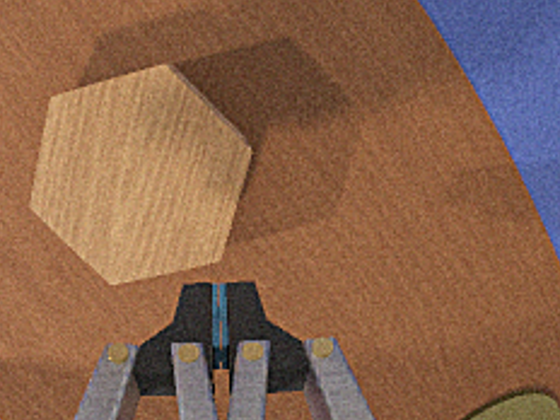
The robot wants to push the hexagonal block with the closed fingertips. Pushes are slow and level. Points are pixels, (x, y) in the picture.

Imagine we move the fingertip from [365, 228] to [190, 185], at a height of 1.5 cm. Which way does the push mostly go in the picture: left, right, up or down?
left

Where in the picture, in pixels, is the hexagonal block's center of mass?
[141, 172]

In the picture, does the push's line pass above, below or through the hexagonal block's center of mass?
Through it

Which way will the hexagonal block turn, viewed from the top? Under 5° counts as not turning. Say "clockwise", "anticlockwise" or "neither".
neither
